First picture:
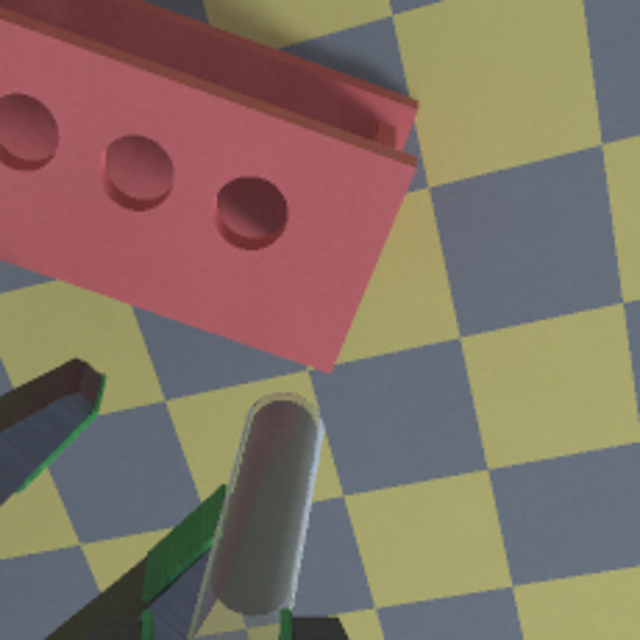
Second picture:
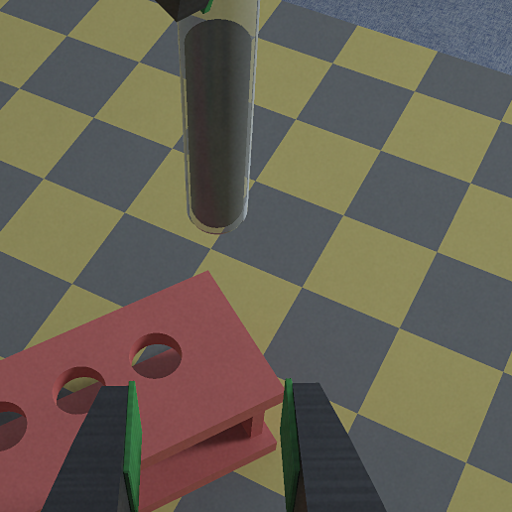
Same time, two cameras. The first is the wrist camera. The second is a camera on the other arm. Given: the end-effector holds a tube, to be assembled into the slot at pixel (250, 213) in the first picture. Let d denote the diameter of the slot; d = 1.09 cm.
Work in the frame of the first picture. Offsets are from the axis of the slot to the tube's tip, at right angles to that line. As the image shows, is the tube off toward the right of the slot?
Yes
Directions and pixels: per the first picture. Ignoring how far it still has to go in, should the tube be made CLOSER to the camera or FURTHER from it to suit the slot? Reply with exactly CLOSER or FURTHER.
CLOSER
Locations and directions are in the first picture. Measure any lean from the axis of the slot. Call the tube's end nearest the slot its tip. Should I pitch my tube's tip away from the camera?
Yes.
